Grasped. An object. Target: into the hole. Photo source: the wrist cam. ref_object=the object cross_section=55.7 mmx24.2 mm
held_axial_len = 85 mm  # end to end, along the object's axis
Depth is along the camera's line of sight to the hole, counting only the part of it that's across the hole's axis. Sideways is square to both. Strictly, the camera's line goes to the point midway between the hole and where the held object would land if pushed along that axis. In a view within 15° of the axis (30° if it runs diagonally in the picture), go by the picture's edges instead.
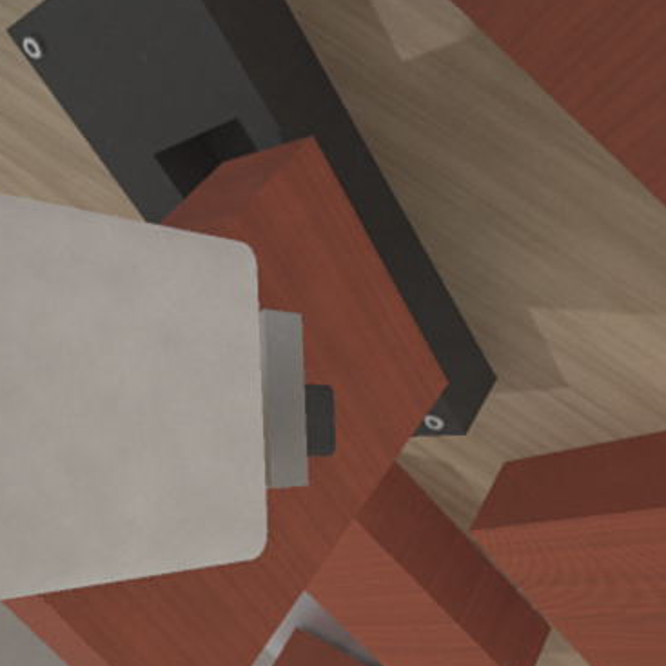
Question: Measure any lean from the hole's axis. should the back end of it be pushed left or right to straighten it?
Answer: right
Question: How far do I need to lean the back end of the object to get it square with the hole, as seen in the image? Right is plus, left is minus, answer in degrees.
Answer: 2°
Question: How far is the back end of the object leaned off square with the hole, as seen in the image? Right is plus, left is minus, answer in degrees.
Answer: -2°
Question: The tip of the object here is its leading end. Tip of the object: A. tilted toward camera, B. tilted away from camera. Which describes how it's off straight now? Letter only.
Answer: A
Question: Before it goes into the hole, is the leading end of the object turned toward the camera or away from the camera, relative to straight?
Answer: toward
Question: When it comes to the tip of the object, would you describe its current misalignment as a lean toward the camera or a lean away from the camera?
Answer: Toward
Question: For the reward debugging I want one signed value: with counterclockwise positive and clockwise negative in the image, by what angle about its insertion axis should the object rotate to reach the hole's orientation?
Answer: 2°
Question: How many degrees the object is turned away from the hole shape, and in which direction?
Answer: 2° clockwise
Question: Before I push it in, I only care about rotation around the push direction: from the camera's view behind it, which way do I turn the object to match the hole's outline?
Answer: Counterclockwise
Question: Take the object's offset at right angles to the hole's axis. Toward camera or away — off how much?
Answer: 20 mm toward the camera.
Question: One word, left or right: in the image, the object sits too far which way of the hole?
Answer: right
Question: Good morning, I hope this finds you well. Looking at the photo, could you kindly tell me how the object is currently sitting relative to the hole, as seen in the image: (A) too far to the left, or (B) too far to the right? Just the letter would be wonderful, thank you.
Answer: B
